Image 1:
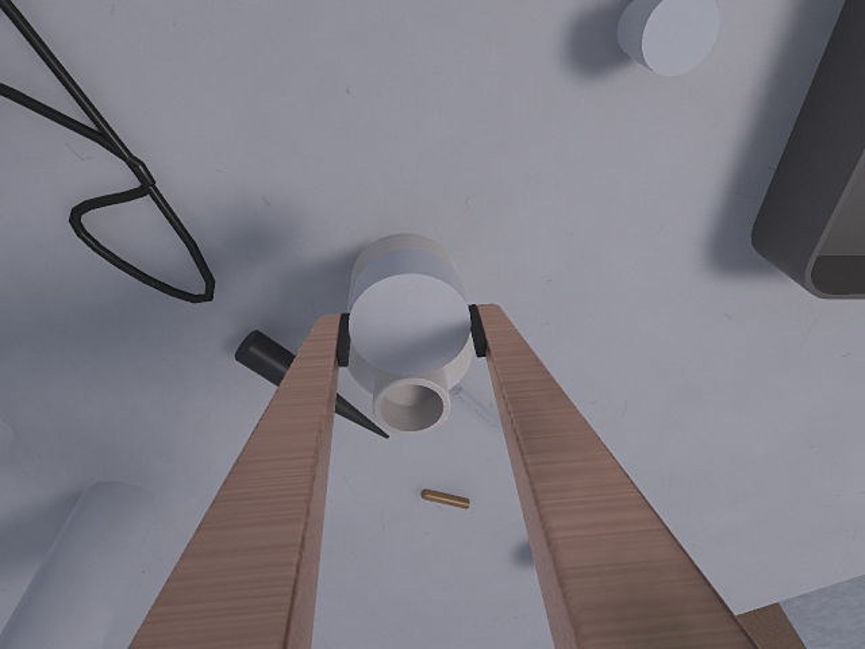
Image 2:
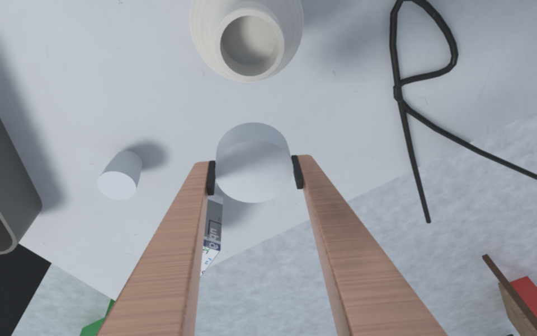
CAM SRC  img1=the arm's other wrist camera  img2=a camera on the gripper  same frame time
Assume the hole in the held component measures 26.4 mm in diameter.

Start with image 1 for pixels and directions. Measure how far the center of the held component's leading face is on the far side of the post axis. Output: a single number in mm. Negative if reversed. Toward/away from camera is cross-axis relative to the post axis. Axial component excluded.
-44.0

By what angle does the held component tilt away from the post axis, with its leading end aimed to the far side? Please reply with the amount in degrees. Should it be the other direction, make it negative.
1

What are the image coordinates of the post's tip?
(411, 408)

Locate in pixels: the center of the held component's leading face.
(409, 299)

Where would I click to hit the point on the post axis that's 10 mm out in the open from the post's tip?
(412, 431)

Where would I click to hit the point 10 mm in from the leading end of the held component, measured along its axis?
(409, 319)

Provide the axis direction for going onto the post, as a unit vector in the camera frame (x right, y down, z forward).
[-0.07, -0.57, 0.82]

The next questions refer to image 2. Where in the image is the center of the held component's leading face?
(252, 154)

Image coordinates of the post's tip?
(249, 47)

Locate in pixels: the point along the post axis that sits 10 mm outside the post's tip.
(250, 55)

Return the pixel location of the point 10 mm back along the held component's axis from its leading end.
(254, 167)

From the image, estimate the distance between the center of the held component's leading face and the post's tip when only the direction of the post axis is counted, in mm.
2.5 mm

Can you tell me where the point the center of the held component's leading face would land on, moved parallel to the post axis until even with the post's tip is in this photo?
(252, 150)

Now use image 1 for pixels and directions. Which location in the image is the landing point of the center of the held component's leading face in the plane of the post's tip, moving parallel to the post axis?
(408, 295)
